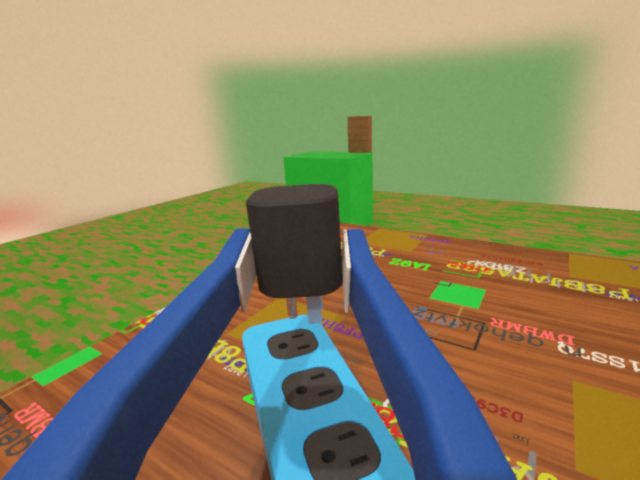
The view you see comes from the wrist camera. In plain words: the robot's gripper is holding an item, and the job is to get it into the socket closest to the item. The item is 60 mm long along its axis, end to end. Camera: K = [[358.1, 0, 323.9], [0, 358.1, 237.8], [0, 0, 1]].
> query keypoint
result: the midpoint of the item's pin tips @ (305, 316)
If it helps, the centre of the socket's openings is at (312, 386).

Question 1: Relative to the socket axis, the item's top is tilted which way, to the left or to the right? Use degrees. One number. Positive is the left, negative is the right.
+1
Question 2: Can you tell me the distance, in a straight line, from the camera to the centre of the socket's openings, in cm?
20.0 cm
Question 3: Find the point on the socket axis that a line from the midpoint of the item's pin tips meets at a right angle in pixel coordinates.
(306, 315)
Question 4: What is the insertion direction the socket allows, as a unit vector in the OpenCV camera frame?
[0.05, 0.94, 0.33]
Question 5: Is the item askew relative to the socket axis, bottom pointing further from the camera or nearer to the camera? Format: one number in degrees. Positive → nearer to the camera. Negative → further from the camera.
-1
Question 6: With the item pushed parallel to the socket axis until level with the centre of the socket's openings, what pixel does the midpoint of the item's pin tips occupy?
(310, 387)
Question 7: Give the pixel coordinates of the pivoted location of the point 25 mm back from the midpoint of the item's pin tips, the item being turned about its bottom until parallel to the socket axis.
(301, 268)
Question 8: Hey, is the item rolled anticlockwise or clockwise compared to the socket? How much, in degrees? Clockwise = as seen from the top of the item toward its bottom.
20° clockwise
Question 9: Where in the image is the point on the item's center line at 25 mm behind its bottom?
(300, 268)
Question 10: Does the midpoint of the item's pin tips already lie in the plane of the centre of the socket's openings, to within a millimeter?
No
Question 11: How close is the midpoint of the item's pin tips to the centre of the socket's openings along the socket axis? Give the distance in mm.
42.2 mm
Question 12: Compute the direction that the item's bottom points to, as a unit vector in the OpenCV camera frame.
[0.07, 0.94, 0.35]
